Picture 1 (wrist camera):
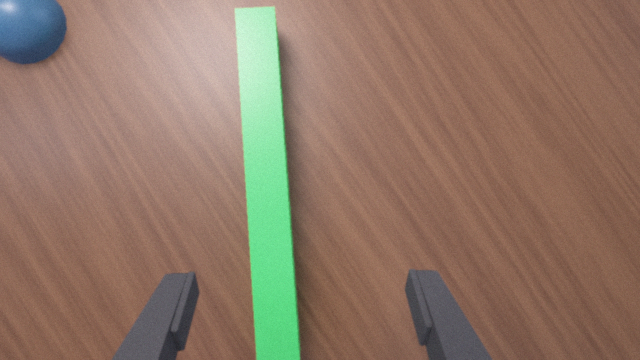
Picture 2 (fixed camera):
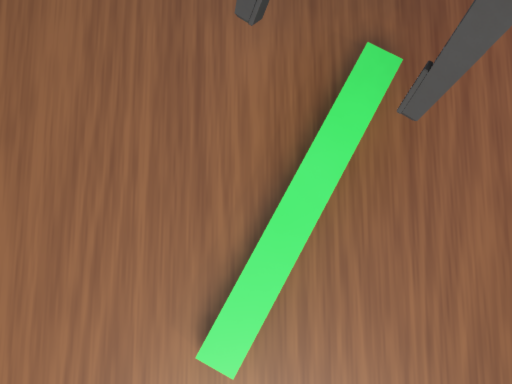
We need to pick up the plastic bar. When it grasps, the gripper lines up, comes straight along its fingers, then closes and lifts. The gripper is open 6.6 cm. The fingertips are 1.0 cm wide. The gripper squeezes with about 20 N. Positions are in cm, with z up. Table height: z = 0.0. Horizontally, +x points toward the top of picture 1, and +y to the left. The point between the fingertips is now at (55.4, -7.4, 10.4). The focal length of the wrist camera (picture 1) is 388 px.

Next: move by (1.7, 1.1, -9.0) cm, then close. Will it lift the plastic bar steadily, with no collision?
Yes.
